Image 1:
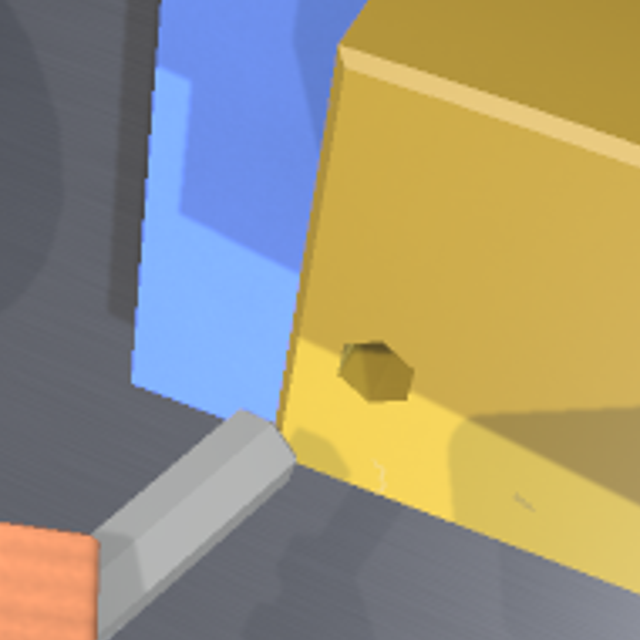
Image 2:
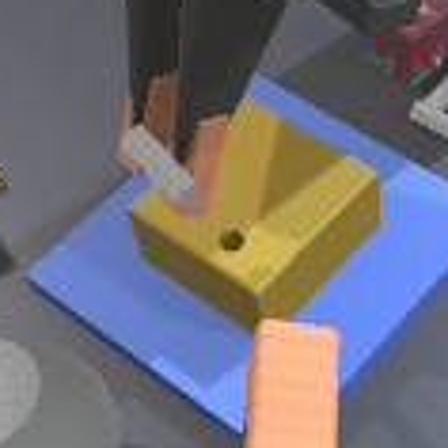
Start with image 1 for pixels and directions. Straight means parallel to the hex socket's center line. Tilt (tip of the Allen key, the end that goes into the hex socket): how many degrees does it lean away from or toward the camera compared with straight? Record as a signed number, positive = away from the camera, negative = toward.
-13°
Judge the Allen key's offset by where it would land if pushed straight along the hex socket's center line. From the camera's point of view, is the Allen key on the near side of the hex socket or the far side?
The near side.
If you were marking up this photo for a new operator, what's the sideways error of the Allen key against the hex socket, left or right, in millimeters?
Left, 5 mm
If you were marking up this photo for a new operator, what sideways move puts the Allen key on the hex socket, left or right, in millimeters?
Right, 5 mm
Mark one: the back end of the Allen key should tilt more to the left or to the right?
right
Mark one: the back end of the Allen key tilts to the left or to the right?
left
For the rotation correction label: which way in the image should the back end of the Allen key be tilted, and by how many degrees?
Right, 18°
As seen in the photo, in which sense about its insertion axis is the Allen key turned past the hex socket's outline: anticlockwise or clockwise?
clockwise
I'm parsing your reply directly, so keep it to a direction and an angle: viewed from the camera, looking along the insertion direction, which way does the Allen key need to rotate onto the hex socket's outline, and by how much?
counterclockwise 10°
